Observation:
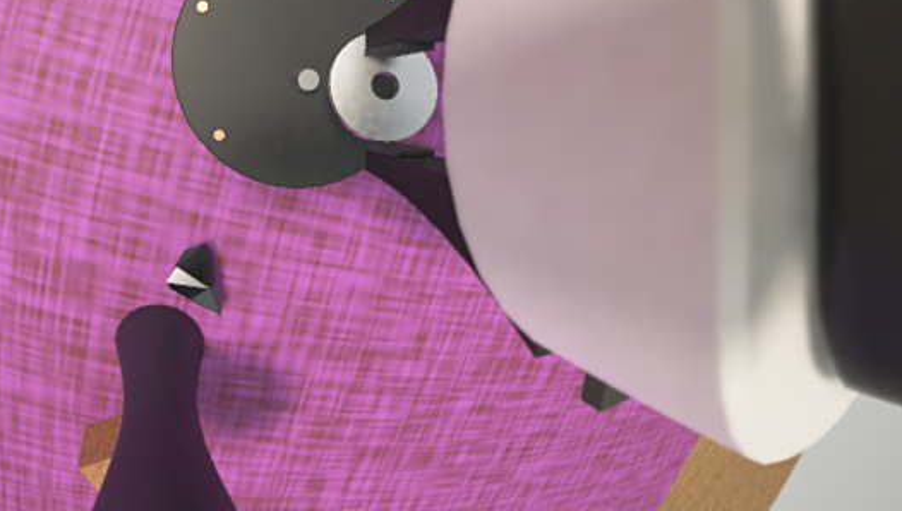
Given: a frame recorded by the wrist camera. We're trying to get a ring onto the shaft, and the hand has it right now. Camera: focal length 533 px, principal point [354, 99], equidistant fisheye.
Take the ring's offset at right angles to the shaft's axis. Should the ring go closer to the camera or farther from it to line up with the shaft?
Closer
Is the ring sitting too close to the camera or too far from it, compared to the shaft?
Too far
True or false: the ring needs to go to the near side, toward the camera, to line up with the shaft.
True
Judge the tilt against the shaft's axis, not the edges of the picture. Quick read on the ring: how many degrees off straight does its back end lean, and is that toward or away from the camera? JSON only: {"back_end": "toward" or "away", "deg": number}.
{"back_end": "toward", "deg": 7}
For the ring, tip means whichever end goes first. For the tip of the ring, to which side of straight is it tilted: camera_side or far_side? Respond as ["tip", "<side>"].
["tip", "far_side"]
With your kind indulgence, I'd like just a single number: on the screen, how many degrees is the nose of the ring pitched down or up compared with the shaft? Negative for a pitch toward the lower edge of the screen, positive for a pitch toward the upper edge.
-14°
